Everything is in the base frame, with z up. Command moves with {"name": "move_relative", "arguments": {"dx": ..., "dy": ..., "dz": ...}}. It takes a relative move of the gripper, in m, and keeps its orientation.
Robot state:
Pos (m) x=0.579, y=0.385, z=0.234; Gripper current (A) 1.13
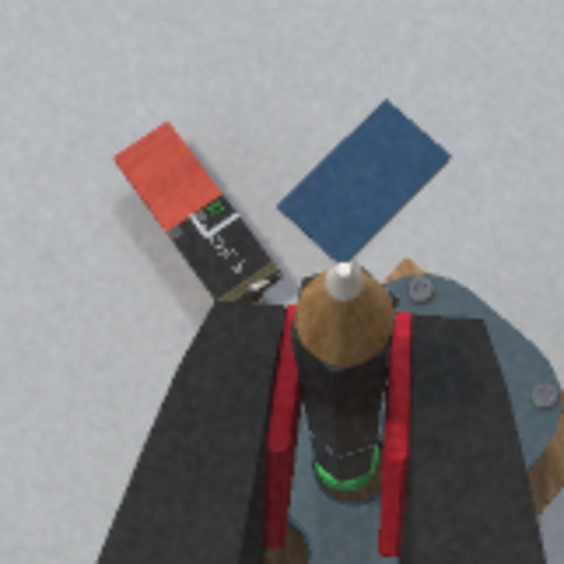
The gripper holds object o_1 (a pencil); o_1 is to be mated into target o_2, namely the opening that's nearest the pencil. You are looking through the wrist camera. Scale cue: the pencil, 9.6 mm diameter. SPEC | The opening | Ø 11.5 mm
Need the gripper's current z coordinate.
0.234
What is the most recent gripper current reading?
1.13 A
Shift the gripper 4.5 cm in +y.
{"name": "move_relative", "arguments": {"dx": 0.000, "dy": 0.045, "dz": 0.000}}
